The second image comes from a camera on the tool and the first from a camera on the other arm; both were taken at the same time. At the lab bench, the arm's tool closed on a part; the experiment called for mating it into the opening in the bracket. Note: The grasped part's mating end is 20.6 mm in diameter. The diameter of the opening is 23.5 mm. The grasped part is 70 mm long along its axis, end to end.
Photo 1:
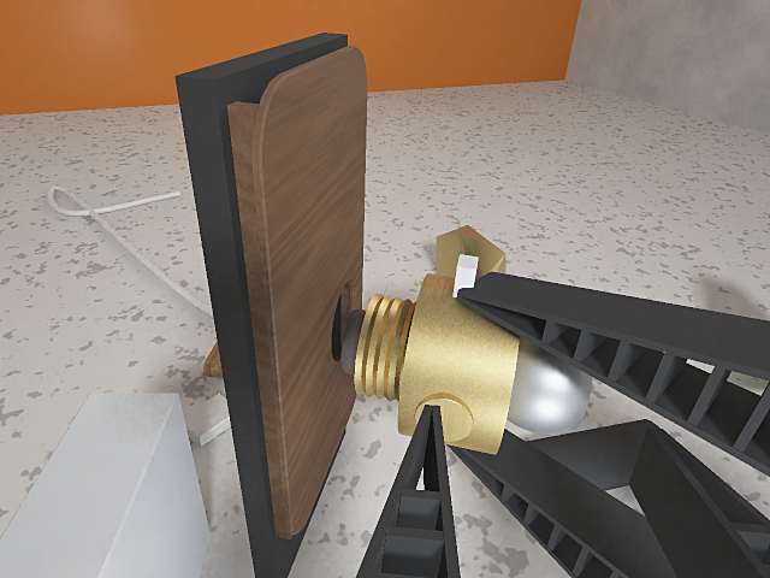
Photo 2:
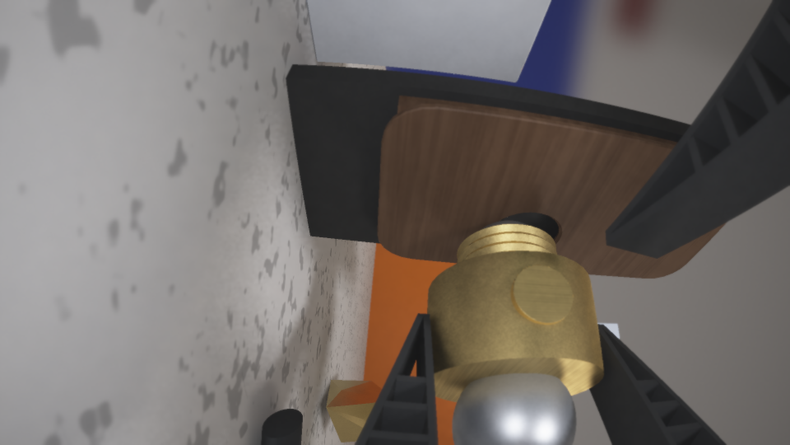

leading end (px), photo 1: (350, 340)
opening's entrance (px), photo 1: (344, 320)
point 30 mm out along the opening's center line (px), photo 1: (440, 337)
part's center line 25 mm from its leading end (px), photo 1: (428, 355)
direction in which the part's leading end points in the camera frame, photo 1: [-0.97, -0.16, 0.18]
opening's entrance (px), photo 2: (525, 236)
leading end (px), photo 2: (505, 238)
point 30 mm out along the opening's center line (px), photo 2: (533, 319)
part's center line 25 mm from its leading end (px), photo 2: (510, 308)
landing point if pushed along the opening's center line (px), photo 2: (505, 233)
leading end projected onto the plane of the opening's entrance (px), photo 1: (344, 339)

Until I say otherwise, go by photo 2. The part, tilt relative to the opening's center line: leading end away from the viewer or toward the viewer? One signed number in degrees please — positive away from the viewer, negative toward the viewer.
0

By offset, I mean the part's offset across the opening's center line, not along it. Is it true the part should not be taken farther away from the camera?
No

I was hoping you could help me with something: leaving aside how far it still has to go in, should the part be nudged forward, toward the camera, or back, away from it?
back
